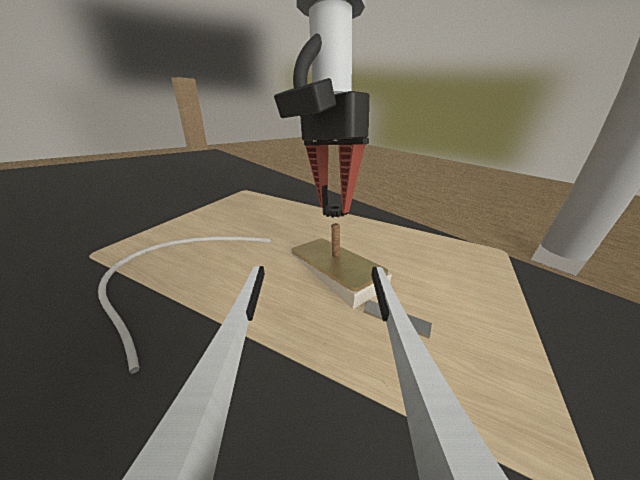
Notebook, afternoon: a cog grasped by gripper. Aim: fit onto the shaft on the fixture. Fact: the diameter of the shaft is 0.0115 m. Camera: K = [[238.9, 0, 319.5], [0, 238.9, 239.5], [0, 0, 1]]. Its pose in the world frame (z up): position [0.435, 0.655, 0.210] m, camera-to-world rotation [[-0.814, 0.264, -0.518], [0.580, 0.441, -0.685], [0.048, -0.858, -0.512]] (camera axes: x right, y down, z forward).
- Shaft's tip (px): (335, 224)
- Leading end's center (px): (335, 213)
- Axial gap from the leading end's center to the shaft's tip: 15 mm
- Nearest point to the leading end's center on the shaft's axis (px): (335, 213)
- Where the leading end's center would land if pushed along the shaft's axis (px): (335, 224)
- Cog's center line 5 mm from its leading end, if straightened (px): (334, 209)
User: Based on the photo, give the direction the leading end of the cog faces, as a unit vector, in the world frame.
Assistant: [-0.02, 0.12, -0.99]
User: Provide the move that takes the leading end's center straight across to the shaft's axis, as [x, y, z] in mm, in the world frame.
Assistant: [0.0, 0.2, 0.0]
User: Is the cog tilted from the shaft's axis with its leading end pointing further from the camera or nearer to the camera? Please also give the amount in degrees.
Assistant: 2.3 degrees further
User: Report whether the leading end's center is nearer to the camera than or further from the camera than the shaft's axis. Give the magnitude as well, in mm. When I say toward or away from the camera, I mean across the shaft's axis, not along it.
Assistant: Can't tell exactly from this view: probably between 12 mm nearer and 5 mm further. I'd look again from closer, or from another side.
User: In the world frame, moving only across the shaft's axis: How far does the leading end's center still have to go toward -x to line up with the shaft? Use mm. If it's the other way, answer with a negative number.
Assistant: 0
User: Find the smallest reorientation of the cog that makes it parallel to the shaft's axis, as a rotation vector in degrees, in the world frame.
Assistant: [2, -1, 0]
